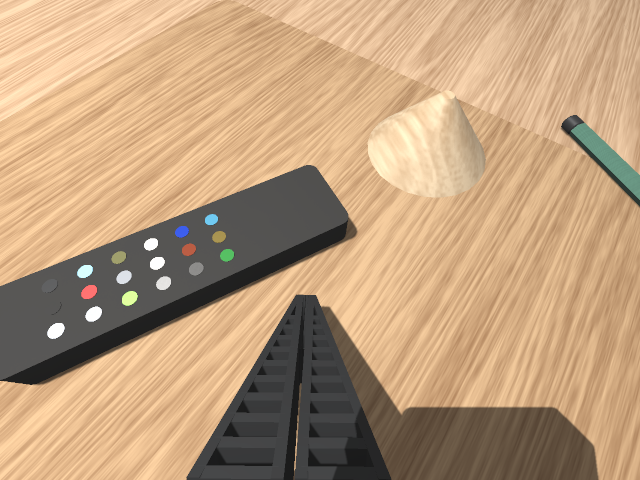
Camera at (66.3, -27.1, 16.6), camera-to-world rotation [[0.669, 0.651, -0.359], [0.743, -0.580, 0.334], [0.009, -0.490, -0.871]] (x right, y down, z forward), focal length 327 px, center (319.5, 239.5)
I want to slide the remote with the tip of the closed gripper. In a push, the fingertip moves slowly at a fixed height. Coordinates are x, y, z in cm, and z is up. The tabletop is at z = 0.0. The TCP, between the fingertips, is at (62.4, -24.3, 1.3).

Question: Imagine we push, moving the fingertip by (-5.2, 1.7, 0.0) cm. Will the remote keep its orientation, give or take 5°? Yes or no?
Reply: No

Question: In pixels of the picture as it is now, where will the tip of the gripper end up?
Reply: (268, 222)

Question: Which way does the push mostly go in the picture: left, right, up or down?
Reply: up

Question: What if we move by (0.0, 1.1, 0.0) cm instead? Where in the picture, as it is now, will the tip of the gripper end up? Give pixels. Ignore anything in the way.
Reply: (322, 295)

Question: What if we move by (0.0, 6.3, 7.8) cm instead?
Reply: (441, 117)

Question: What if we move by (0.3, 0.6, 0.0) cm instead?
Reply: (319, 306)
